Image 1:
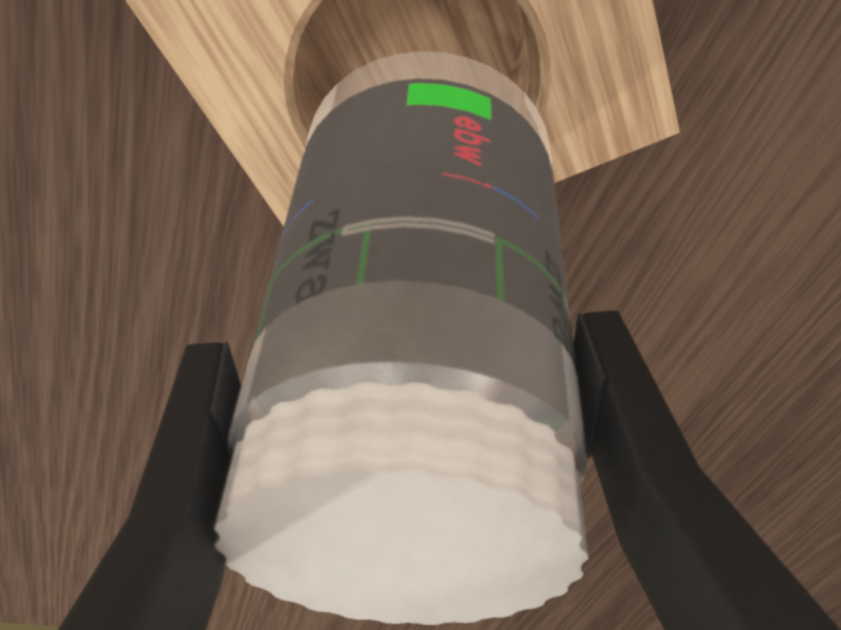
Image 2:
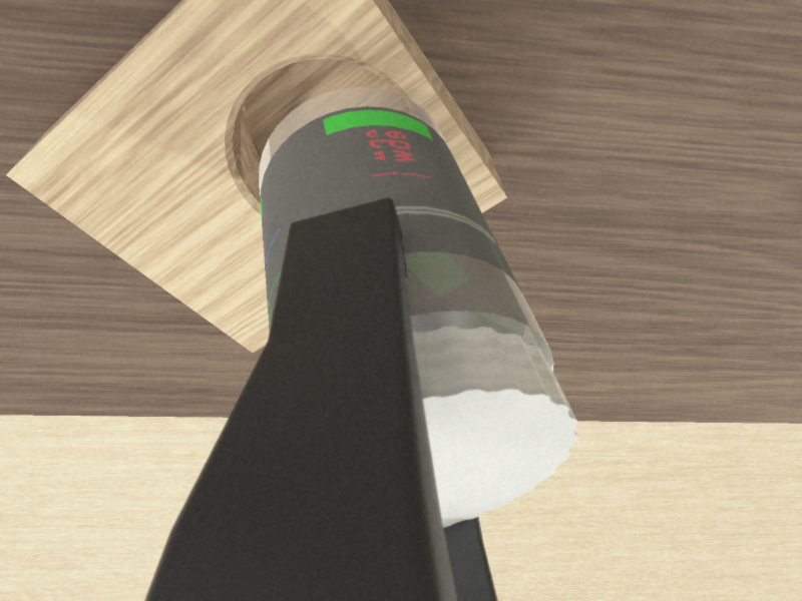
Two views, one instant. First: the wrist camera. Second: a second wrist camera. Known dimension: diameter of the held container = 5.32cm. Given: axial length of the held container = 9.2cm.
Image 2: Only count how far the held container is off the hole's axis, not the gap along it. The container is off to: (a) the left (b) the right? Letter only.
b
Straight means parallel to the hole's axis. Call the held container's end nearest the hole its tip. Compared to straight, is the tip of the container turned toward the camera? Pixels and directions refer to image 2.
Yes
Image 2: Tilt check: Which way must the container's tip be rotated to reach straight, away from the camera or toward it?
The tip must be rotated 5° away from the camera.
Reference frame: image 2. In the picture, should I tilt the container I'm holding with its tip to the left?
No
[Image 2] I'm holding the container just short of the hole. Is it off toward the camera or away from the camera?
It's off toward the camera.
